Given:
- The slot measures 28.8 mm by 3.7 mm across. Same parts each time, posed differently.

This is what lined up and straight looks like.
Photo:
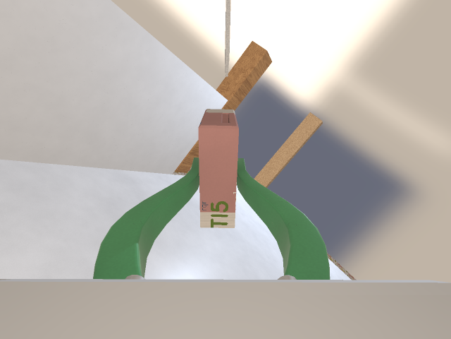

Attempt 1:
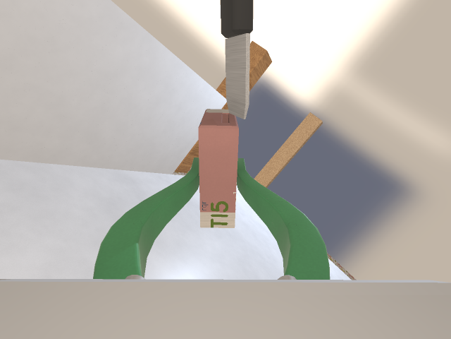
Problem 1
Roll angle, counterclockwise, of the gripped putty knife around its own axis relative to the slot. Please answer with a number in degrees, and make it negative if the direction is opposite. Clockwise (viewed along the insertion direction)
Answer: 20

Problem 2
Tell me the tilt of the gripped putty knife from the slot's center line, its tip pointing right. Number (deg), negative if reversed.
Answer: 2

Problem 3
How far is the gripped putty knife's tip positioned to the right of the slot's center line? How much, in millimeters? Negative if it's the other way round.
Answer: 6.3

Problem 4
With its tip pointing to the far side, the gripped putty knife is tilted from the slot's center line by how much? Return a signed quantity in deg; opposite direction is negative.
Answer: 0

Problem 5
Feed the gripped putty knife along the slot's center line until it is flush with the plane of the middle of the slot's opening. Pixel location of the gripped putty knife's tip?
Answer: (236, 117)

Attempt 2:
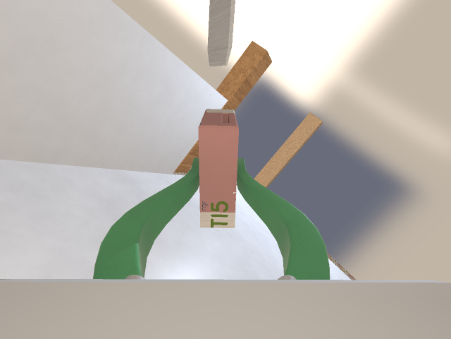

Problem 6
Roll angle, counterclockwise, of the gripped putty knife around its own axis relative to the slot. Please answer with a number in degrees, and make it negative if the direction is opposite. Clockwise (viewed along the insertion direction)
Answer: 24

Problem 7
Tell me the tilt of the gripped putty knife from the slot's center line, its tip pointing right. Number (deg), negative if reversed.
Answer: -3

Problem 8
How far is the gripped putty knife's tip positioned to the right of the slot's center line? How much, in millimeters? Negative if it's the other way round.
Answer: -4.7

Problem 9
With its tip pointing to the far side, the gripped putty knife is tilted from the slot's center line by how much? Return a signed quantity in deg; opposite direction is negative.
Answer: -4

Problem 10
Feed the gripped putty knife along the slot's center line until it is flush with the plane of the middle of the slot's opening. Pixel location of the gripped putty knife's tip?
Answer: (217, 116)

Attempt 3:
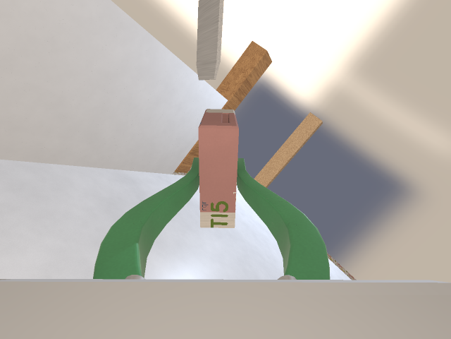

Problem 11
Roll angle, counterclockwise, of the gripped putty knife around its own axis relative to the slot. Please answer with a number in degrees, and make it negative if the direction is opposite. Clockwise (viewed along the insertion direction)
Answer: 26

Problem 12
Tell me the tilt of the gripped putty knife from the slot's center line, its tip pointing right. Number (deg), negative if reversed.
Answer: -3

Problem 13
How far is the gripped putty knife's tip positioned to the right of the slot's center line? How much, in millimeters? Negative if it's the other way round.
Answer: -10.5

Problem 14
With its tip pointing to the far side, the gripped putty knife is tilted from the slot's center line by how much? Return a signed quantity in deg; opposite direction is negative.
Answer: -6

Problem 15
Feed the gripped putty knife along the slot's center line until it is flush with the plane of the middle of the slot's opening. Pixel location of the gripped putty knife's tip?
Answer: (206, 117)

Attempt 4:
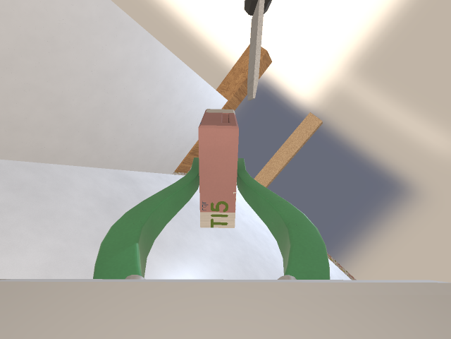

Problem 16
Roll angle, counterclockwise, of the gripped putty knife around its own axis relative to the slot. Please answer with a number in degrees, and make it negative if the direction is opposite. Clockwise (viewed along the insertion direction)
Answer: 0

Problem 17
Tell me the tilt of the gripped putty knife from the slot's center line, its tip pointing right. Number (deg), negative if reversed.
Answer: -1

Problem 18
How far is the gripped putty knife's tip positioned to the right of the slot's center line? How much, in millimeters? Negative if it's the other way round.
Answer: 12.9

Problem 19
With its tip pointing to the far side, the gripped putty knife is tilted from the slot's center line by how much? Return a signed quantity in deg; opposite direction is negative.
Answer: -10

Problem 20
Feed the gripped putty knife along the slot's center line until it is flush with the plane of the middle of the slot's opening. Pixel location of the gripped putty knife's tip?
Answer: (249, 124)

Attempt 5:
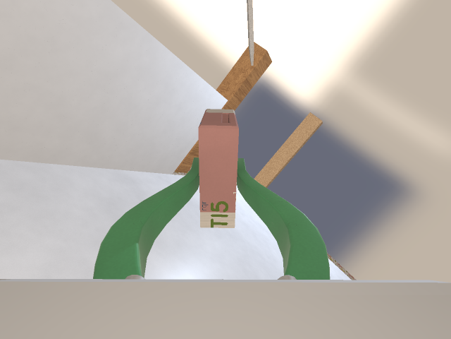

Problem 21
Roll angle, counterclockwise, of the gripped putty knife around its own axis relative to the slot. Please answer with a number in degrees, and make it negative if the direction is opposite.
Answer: -4

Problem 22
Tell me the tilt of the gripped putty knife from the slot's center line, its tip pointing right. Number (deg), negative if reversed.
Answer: 6

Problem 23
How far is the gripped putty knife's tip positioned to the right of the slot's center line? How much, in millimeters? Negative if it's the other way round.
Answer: 13.4

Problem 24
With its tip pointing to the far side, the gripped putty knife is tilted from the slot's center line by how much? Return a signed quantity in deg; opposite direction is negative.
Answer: 9

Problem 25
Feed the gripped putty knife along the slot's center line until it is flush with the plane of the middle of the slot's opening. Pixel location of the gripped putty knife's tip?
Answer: (248, 114)

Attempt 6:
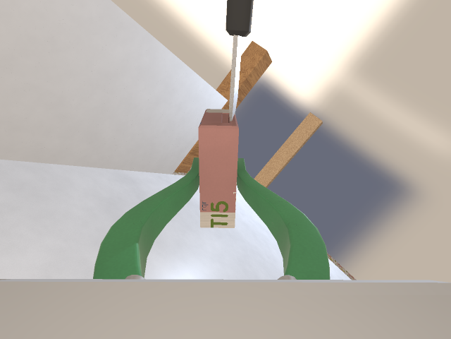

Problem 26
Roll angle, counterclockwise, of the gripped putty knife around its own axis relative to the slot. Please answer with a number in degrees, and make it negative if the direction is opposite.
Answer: -8

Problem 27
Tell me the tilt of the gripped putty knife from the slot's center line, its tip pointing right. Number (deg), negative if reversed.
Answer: -2

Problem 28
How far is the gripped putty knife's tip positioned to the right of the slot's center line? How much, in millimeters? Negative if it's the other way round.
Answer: 4.0

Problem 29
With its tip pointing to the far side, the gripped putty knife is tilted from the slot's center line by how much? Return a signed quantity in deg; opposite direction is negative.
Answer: 5

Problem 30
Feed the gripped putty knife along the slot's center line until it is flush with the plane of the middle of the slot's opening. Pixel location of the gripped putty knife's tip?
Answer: (232, 117)

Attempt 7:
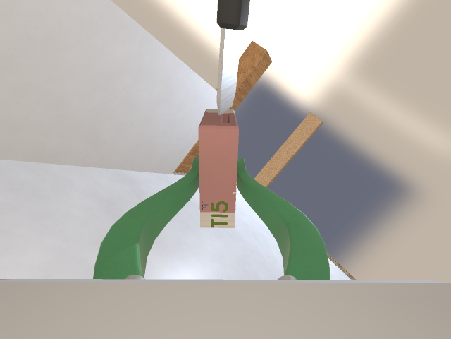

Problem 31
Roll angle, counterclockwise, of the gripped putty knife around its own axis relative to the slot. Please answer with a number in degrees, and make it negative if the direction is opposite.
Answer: -19

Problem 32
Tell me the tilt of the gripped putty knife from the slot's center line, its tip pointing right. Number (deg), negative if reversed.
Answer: -3

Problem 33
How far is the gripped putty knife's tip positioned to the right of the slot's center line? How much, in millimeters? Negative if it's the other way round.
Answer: 0.0

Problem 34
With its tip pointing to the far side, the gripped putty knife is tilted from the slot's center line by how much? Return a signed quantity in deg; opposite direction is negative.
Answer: 7

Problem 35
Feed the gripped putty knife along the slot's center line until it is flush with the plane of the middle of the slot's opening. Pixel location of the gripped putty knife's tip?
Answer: (225, 117)
